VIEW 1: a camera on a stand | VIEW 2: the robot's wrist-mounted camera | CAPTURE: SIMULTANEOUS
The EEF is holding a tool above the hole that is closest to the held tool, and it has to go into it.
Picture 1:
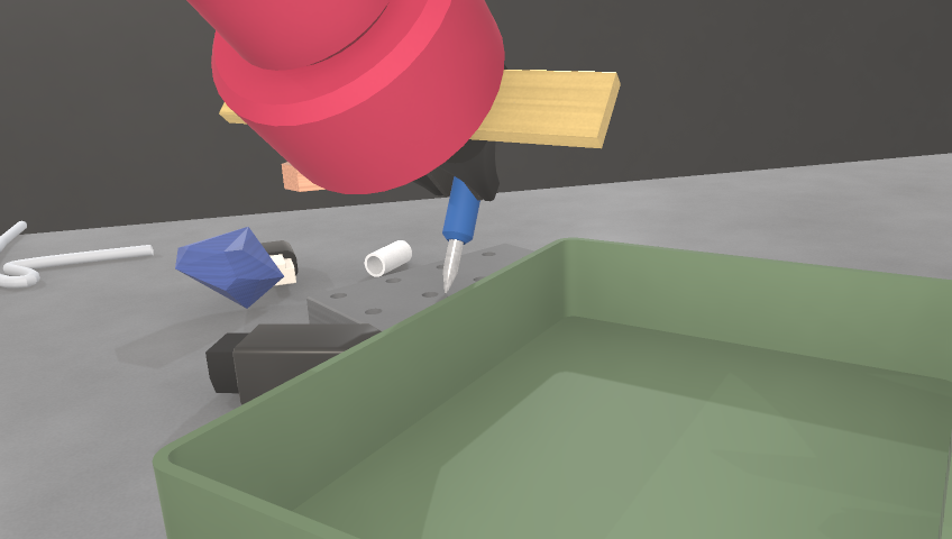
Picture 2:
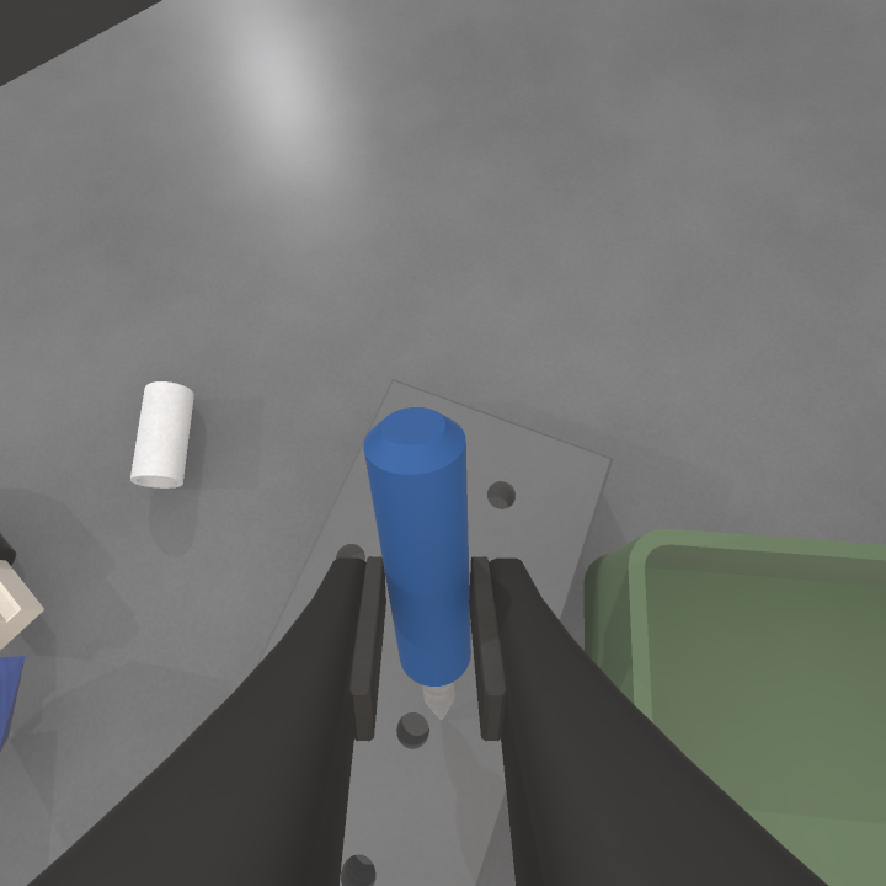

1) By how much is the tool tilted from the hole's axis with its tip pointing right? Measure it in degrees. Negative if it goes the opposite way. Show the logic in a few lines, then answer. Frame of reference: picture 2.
Tip at (441, 717)
50 mm back along its center line: (420, 505)
If it were straight, that would be at (434, 806)
The difference has a component of 16.8 px left
At about 10.23 px/mm, that's 16.8 / 10.23 = 1.6 mm
Its back end leans asin(1.6 / 50) = 2° that way, so its tip points right
Answer: 2
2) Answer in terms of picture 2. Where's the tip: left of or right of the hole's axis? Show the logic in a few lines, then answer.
Tip at (441, 717), hole at (412, 730)
Gap along the axis ≈ 0.4 mm
Pushed straight in, it lands at (441, 717)
Its miss has a component of 28.6 px right
Scale that way ≈ 5.88 px/mm
Offset = 28.6 / 5.88 = 4.9 mm
Answer: Right
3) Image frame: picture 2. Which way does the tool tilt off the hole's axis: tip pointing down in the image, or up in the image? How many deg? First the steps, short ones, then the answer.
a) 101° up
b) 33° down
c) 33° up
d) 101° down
Tip at (441, 717)
50 mm back along its center line: (420, 505)
If it were straight, that would be at (434, 806)
The difference has a component of 294.2 px up in the image
At about 10.85 px/mm, that's 294.2 / 10.85 = 27.1 mm
Its back end leans asin(27.1 / 50) = 33° that way, so its tip points down in the image
Answer: b
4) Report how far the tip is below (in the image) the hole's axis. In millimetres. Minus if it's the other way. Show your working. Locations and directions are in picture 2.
Tip at (441, 717), hole at (412, 730)
Gap along the axis ≈ 0.4 mm
Pushed straight in, it lands at (441, 717)
Its miss has a component of 13.3 px up in the image
Scale that way ≈ 6.58 px/mm
Offset = 13.3 / 6.58 = 2.0 mm
Answer: -2.0
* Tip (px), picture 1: (445, 293)
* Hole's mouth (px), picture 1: (430, 294)
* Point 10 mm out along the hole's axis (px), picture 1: (428, 265)
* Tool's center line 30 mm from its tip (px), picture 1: (463, 208)
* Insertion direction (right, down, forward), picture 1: [0.04, 0.95, 0.29]
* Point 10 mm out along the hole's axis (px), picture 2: (408, 741)
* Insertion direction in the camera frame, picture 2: [0.04, 0.33, 0.94]
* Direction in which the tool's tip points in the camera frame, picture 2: [0.06, 0.79, 0.61]
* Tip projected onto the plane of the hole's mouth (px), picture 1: (445, 294)
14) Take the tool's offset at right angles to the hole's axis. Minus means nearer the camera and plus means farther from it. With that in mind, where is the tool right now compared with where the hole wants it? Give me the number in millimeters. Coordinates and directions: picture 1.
-0.9 mm
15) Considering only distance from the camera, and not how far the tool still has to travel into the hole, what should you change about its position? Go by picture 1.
Move it farther from the camera
